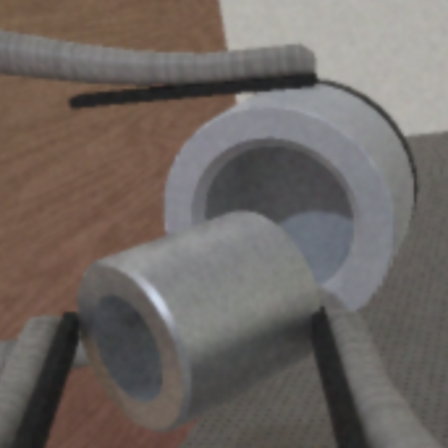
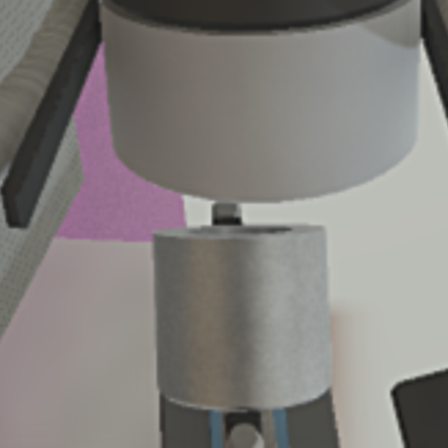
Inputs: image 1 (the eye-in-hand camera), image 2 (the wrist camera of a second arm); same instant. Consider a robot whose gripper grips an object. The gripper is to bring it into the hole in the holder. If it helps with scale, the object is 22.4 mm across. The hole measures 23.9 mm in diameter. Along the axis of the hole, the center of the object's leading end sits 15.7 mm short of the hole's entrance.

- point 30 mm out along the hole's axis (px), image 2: (271, 325)

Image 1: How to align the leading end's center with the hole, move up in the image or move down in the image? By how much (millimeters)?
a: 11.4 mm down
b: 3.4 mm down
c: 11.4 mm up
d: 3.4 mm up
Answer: d
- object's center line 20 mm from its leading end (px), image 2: (244, 375)
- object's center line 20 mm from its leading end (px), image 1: (139, 343)
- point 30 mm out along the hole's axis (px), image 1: (198, 307)
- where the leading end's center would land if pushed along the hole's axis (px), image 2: (234, 124)

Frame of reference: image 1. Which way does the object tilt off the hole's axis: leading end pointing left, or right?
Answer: right

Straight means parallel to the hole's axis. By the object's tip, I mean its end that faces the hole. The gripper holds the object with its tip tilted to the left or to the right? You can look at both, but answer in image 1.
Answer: The tip is tilted to the right.

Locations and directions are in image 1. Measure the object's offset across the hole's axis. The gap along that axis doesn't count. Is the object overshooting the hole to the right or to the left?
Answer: right

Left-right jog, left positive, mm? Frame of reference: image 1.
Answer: 2.8 mm
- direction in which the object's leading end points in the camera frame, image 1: [0.77, -0.20, 0.60]
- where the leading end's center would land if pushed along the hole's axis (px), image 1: (290, 249)
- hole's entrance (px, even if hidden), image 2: (264, 131)
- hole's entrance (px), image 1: (274, 225)
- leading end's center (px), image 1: (257, 290)
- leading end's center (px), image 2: (239, 230)
